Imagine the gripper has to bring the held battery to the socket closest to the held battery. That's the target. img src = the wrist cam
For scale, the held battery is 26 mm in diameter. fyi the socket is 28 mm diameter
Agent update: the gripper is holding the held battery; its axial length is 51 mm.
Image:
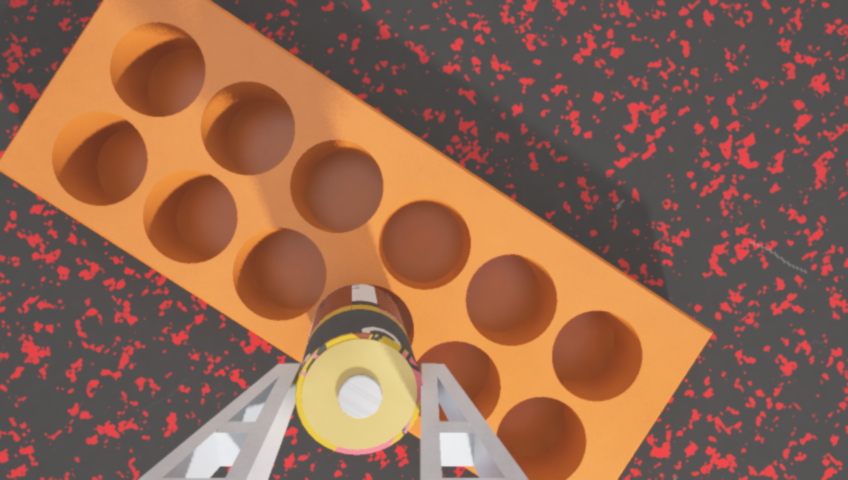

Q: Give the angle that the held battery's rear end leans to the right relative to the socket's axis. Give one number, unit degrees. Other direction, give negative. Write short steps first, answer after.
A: Tip at (357, 327)
50 mm back along its center line: (360, 394)
If it were straight, that would be at (333, 371)
The difference has a component of 25.9 px to the right
At about 4.94 px/mm, that's 25.9 / 4.94 = 5.2 mm
Its rear end leans asin(5.2 / 50) = 6° that way, so its tip points to the left
Answer: 6
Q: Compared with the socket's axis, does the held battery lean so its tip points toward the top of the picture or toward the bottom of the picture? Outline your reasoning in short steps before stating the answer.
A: Tip at (357, 327)
50 mm back along its center line: (360, 394)
If it were straight, that would be at (333, 371)
The difference has a component of 24.6 px toward the bottom of the picture
At about 4.9 px/mm, that's 24.6 / 4.9 = 5.0 mm
Its rear end leans asin(5.0 / 50) = 6° that way, so its tip points toward the top of the picture
Answer: up
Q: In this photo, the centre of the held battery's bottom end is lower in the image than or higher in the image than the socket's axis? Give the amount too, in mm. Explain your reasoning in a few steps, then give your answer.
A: Tip at (357, 327), socket at (367, 330)
Gap along the axis ≈ 3.6 mm
Pushed straight in, it lands at (358, 324)
Its miss has a component of 6.1 px toward the top of the picture
Scale that way ≈ 3.31 px/mm
Offset = 6.1 / 3.31 = 1.8 mm
Answer: higher, 1.8 mm
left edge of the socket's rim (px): (321, 331)
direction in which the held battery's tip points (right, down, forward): [-0.13, -0.12, 0.98]
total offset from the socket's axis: 3.3 mm
